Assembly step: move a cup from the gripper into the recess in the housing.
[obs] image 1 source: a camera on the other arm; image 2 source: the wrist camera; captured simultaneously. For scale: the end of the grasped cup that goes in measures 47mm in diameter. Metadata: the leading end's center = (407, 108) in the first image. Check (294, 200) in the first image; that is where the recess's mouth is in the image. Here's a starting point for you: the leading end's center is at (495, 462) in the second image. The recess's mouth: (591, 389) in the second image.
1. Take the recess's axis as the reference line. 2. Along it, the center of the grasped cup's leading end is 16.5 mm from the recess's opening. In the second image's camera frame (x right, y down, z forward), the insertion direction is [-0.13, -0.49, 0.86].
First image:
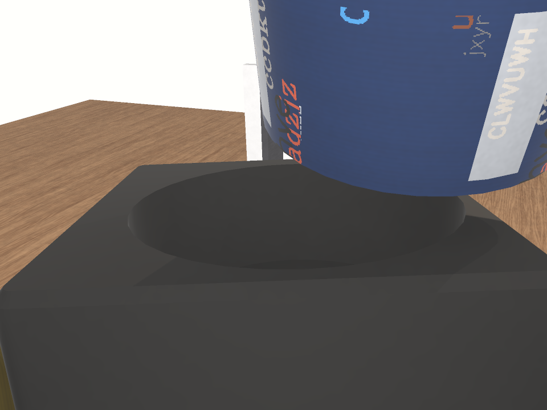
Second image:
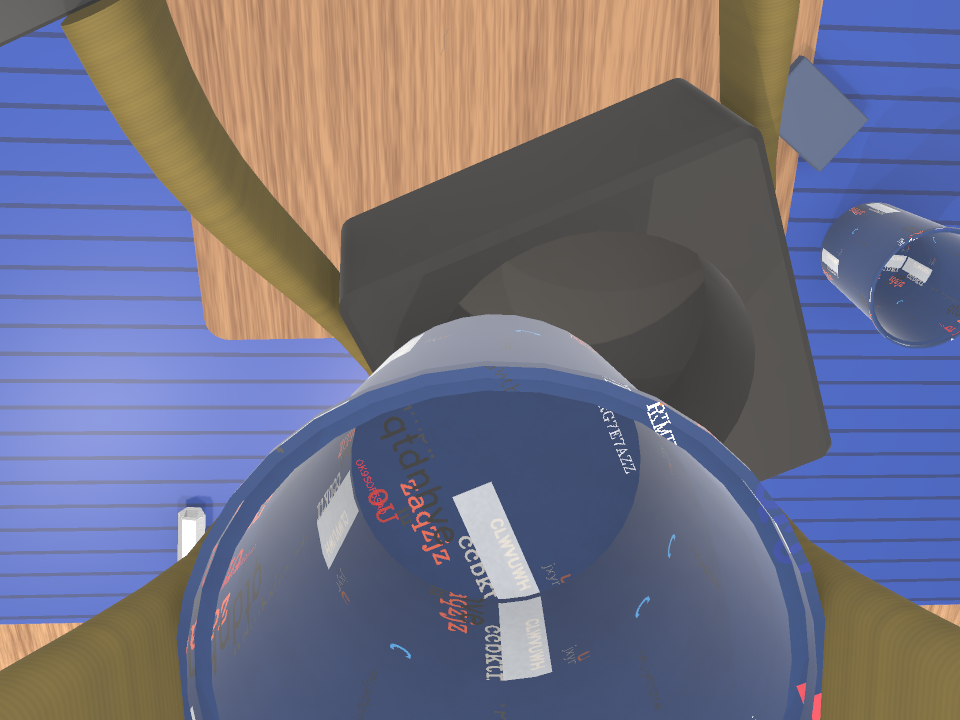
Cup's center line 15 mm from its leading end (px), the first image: (420, 14)
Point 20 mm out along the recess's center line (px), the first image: (290, 88)
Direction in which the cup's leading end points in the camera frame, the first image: [0.04, 0.79, 0.61]
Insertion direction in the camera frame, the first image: [0.04, 0.95, 0.30]
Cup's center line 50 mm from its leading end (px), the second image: (499, 617)
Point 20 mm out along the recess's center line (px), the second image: (622, 457)
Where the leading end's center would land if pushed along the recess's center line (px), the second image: (482, 405)
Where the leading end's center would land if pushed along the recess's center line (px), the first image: (403, 205)

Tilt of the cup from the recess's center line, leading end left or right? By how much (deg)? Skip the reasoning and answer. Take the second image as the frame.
Right, 1.4°

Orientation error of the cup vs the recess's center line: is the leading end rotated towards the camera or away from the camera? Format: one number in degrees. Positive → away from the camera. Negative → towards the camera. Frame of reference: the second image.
+20.6

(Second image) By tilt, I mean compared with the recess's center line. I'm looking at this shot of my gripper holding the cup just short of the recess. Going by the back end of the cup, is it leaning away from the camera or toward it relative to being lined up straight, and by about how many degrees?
Toward the camera, 20.6°
